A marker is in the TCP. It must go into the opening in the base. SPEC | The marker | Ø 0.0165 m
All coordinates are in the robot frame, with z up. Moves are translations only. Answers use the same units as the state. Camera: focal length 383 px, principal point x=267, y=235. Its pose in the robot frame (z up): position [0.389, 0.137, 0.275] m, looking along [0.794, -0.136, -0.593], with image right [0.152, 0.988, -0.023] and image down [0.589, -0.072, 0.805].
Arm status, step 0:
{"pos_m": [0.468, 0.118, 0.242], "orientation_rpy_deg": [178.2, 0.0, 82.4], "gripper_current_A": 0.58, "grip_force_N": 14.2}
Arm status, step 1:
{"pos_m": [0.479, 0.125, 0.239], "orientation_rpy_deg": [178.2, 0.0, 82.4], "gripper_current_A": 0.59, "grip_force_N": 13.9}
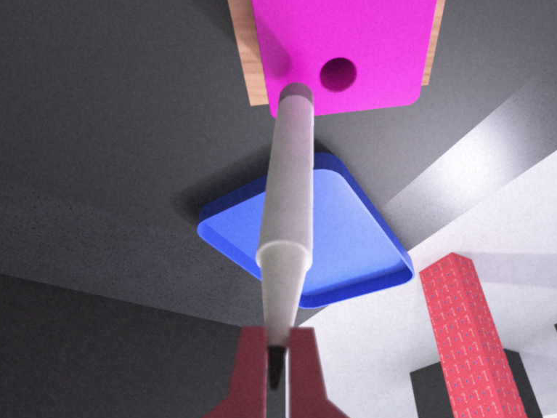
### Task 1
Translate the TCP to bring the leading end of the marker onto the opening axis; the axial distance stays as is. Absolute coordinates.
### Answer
[0.474, 0.145, 0.239]
